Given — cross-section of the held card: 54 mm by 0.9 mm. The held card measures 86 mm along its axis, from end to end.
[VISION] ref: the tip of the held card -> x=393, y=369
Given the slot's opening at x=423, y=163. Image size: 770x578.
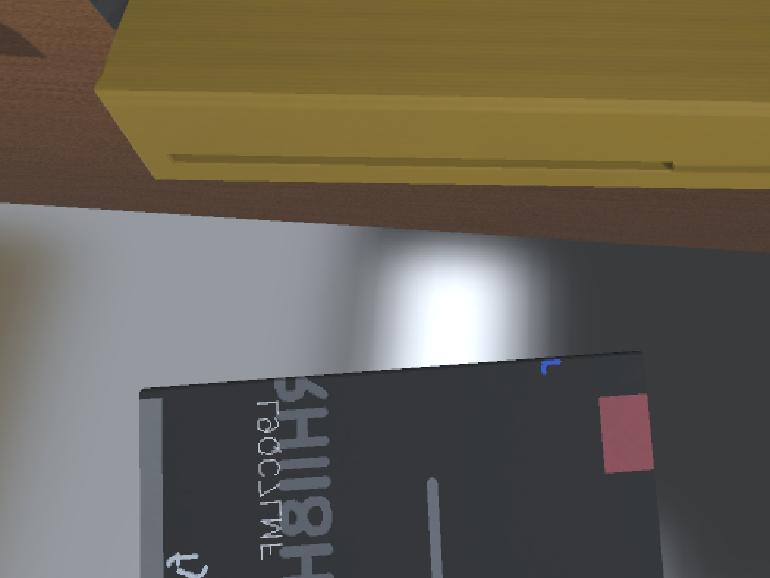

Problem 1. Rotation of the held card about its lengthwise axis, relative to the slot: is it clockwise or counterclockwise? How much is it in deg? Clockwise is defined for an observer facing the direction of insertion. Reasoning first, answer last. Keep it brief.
Across its tip, its midline runs from x=154, y=387 to x=629, y=351
Matched to the slot, that would run from x=151, y=390 to x=628, y=350
So it's rolled about 2° counterclockwise
Answer: counterclockwise, 2 degrees

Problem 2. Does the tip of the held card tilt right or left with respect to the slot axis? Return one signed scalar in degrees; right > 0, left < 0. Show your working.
Tip at x=393, y=369
10 mm back along its center line: x=398, y=468
If it were straight, that would be at x=384, y=474
The difference has a component of 12.8 px right
At about 9.77 px/mm, that's 12.8 / 9.77 = 1.3 mm
Its tail end leans asin(1.3 / 10) = 7° that way, so its tip points left
Answer: -7

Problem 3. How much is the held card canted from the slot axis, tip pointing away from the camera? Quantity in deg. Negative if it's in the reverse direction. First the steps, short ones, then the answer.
If it were straight, the held card would be seen about 75° from end-on
It's seen about 104° from end-on
Its tail end leans 104 - 75 = 29° farther from the camera, so its tip points closer to the camera
Answer: -29

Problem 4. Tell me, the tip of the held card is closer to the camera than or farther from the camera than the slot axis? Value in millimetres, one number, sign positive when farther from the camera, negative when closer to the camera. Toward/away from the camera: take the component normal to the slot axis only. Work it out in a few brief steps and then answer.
Tip at x=393, y=369, slot at x=423, y=163
Gap along the axis ≈ 18.5 mm
Pushed straight in, it lands at x=406, y=211
Its miss has a component of 48.7 px farther from the camera
Scale that way ≈ 4.0 px/mm
Offset = 48.7 / 4.0 = 12.2 mm
Answer: 12.2
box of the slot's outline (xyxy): [172, 155, 670, 172]
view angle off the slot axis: 61 degrees
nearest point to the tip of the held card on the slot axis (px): x=411, y=334
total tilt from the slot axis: 30 degrees
